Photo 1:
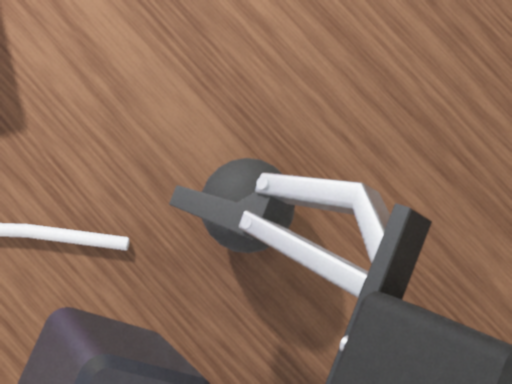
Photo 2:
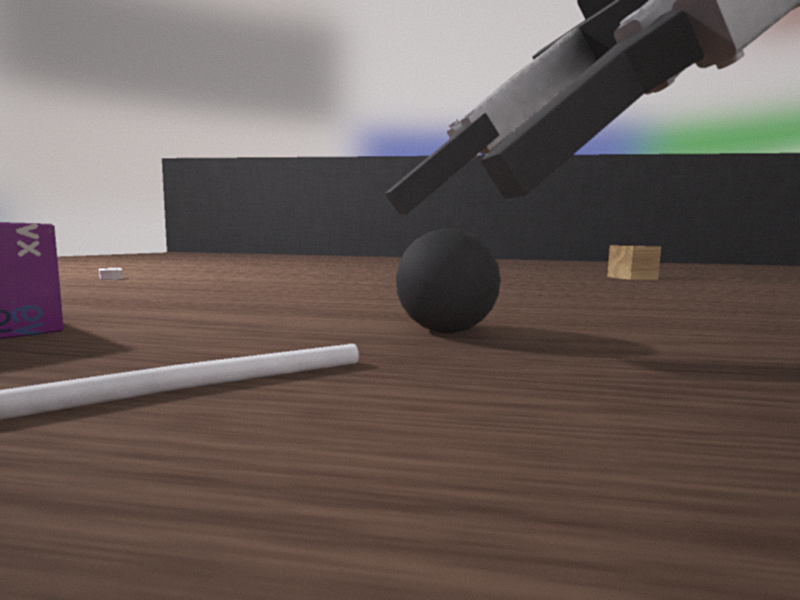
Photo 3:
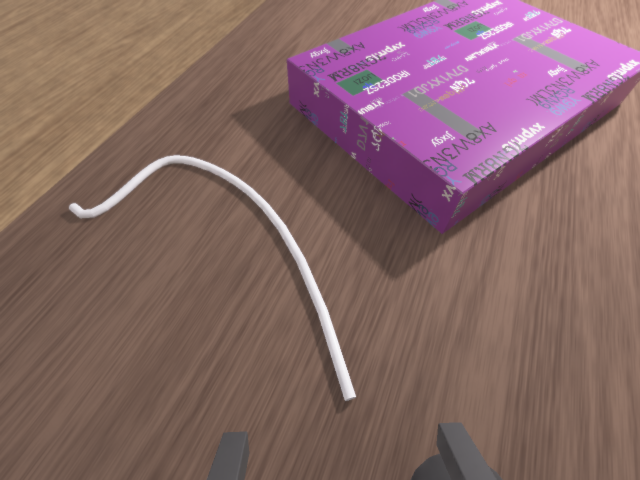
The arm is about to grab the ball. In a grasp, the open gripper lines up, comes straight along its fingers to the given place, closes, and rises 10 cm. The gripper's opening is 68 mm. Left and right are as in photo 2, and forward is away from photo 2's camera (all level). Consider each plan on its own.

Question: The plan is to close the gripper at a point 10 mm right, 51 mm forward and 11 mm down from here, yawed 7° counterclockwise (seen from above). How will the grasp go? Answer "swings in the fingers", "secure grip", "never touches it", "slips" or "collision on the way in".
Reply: slips

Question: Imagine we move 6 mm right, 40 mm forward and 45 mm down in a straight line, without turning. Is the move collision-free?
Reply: No

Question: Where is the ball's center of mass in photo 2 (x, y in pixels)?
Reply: (447, 281)

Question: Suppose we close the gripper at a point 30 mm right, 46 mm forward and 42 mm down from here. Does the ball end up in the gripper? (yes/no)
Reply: no

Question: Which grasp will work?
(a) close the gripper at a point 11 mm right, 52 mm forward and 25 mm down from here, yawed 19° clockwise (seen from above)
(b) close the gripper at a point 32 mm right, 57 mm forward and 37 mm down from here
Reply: (a)

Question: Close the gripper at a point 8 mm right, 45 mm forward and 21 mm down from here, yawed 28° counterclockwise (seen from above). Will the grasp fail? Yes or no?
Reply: No

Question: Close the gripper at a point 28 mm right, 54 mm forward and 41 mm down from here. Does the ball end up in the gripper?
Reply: No.

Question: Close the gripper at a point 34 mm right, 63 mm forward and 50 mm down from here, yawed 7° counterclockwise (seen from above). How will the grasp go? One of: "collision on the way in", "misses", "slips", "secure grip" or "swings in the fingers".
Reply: collision on the way in
